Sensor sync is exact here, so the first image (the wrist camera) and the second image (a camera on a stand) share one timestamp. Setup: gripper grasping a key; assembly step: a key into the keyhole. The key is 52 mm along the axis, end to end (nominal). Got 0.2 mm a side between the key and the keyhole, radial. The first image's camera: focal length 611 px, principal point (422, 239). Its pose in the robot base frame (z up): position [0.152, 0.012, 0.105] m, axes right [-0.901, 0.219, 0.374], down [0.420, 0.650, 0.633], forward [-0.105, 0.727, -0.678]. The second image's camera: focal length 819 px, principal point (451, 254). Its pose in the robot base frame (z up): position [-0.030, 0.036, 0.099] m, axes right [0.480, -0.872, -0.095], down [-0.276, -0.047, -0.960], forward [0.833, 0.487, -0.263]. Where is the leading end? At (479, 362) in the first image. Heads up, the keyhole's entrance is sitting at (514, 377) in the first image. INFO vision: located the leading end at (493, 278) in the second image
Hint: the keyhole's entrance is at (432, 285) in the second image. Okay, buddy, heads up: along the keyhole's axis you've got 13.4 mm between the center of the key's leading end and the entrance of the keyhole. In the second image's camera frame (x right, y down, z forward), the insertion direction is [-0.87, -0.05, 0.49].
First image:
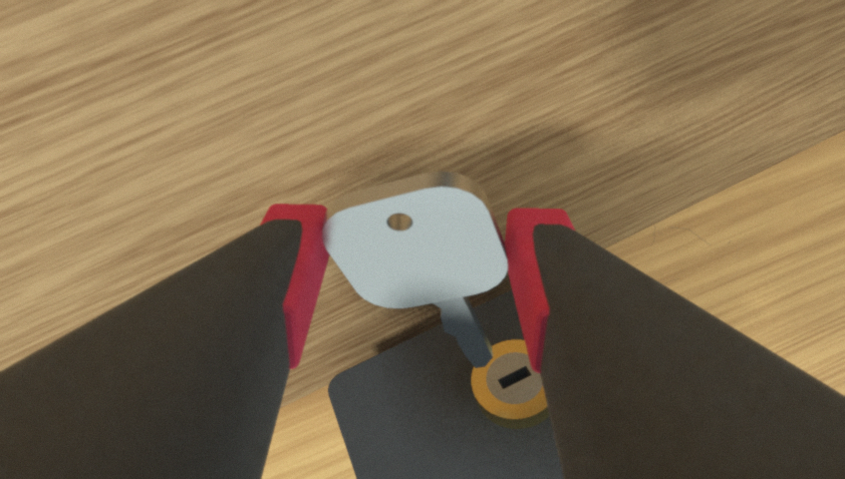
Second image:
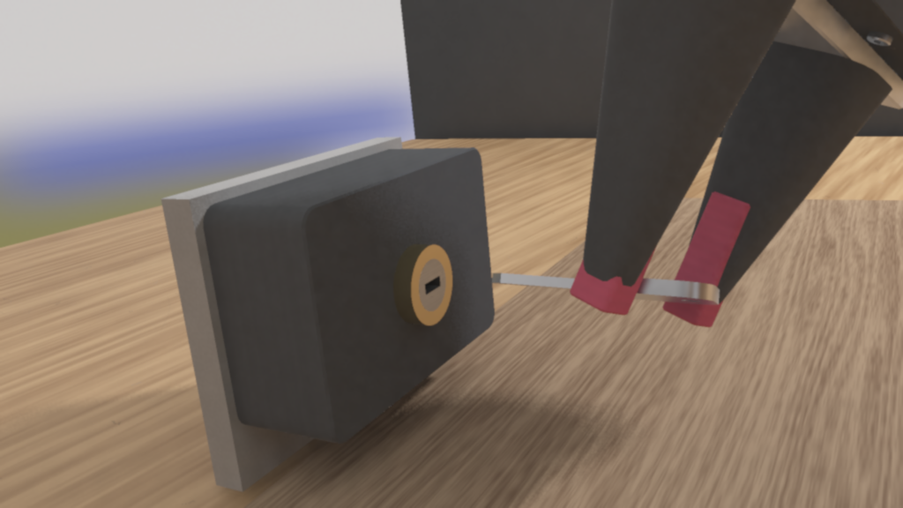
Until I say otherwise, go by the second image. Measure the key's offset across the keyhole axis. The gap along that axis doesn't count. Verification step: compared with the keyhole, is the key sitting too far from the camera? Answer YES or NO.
YES
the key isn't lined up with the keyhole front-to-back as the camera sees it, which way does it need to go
forward, toward the camera
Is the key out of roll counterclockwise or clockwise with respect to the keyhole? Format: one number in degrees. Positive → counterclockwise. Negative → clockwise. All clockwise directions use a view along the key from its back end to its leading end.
-23
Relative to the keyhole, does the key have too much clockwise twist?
Yes.
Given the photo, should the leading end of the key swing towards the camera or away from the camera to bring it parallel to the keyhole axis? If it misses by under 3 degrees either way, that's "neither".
away
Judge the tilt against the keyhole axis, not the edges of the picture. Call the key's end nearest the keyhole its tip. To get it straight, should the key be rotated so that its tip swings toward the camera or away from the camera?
Away from the camera
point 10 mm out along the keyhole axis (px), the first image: (509, 354)
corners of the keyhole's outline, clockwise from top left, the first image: (497, 379), (526, 365), (532, 375), (503, 389)
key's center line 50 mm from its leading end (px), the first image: (391, 199)
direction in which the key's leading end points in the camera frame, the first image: [0.33, 0.63, 0.70]
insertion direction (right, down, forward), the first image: [0.22, 0.65, 0.73]
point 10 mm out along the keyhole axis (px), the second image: (468, 287)
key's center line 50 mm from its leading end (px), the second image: (707, 294)
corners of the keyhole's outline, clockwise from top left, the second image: (424, 284), (439, 275), (440, 285), (425, 295)
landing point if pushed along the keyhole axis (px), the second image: (445, 275)
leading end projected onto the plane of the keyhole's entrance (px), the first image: (488, 392)
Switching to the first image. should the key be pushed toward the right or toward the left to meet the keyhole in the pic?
toward the right
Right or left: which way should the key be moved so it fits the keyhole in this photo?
right
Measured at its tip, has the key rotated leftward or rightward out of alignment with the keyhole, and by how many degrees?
Rightward, 7°
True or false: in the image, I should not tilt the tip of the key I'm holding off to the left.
False
